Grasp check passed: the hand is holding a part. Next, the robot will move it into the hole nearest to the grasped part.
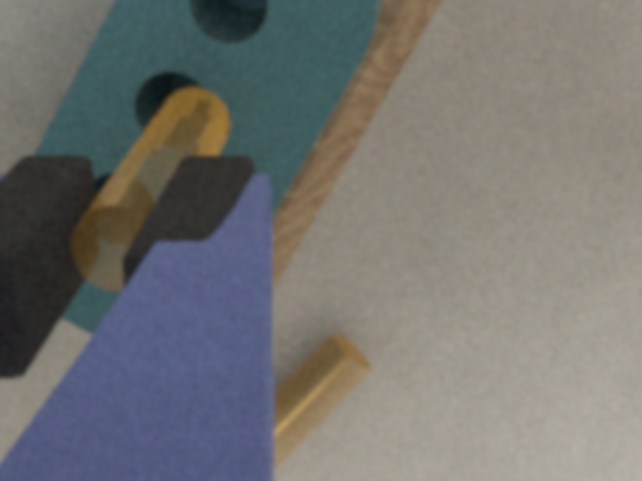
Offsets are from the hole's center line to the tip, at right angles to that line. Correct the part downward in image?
No
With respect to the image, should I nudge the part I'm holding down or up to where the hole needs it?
up
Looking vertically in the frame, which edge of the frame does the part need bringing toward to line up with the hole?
The top edge
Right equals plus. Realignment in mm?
-2.7 mm
